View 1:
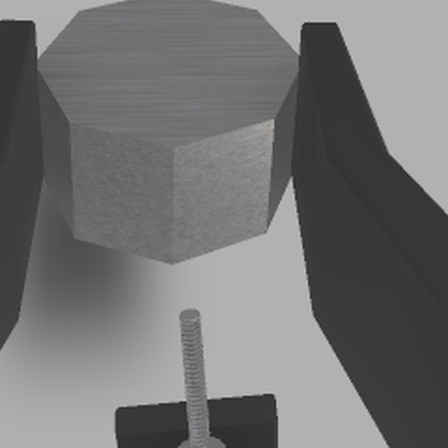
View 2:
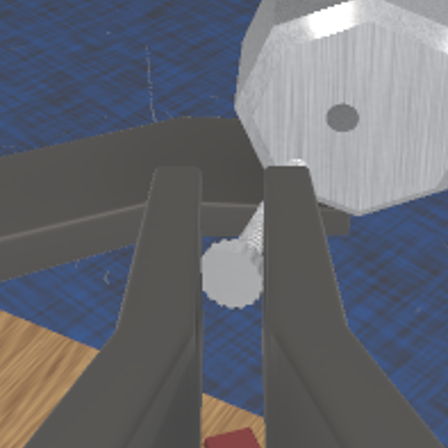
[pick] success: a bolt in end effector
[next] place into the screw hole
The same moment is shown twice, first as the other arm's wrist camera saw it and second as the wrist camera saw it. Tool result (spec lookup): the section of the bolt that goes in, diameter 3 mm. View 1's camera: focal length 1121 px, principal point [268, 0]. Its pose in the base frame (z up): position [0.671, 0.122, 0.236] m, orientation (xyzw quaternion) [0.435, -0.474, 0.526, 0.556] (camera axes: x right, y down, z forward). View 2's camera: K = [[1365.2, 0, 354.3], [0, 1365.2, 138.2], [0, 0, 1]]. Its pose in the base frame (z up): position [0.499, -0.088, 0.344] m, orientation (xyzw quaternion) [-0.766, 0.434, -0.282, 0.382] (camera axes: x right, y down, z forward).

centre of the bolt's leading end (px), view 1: [189, 313]
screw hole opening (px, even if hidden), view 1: [171, 200]
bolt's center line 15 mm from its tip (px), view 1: [197, 405]
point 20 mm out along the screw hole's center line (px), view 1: [170, 305]
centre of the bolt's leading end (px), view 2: [298, 168]
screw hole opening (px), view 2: [342, 118]
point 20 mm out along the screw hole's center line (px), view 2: [342, 206]
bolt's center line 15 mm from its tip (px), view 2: [259, 231]
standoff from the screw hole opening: 16.0 mm
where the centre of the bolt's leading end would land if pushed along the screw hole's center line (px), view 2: [301, 100]
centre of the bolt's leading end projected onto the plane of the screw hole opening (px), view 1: [191, 227]
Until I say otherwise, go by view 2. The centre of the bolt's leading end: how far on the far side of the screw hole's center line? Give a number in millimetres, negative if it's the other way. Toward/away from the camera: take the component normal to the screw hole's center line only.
-2.6
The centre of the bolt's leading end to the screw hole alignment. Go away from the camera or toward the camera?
away
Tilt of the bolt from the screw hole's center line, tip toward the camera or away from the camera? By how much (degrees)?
5° away
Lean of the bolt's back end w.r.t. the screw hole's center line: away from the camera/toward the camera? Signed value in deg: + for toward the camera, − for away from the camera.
5
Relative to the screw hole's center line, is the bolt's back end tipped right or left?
left
